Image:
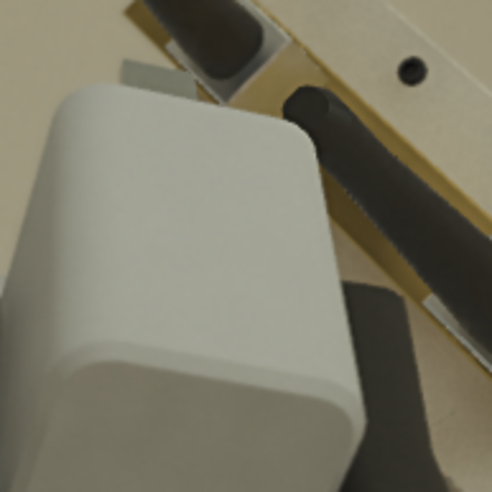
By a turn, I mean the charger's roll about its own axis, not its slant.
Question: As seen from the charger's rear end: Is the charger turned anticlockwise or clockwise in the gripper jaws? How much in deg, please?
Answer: Clockwise, 15.2°
